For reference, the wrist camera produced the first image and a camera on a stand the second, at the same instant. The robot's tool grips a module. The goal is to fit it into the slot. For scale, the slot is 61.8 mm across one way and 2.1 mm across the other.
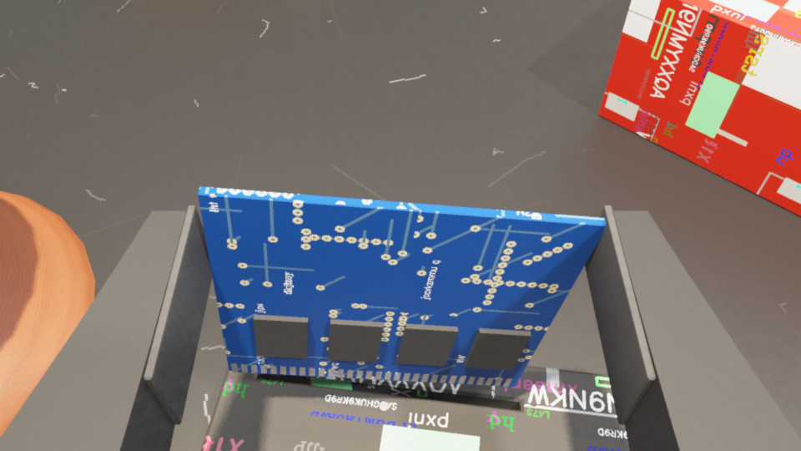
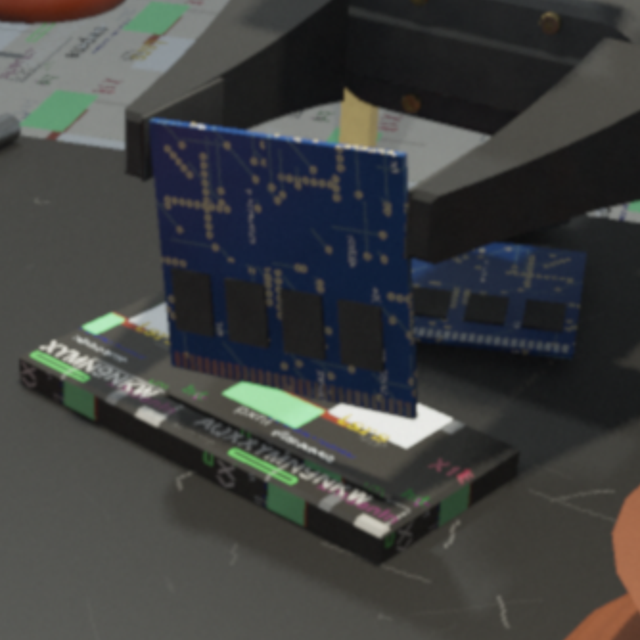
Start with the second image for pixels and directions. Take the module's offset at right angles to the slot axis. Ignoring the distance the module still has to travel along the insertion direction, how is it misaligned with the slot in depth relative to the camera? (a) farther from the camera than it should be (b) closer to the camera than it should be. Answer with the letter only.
a

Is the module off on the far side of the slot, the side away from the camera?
Yes

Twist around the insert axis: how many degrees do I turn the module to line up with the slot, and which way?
8°, clockwise

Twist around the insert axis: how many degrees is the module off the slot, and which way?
8°, counterclockwise

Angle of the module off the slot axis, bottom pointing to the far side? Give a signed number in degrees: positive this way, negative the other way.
-4

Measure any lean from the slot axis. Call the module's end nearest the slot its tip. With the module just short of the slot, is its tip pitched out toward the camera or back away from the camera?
Out toward the camera

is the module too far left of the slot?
no

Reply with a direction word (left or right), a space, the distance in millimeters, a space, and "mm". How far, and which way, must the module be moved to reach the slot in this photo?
left 4 mm

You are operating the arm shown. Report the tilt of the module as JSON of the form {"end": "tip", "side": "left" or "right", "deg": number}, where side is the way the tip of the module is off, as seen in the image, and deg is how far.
{"end": "tip", "side": "right", "deg": 6}

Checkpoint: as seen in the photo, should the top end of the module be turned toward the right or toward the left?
right
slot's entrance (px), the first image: (386, 388)
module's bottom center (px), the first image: (374, 376)
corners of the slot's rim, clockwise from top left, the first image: (260, 369), (518, 400), (518, 409), (258, 377)
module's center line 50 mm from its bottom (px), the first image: (402, 234)
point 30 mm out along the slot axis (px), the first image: (383, 321)
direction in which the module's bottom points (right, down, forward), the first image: [-0.12, 0.62, 0.78]
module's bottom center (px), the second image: (289, 391)
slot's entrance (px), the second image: (271, 443)
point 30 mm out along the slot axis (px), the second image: (275, 319)
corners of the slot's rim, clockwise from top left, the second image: (165, 395), (171, 392), (386, 495), (379, 499)
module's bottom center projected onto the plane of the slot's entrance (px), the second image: (287, 441)
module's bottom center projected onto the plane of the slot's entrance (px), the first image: (376, 400)
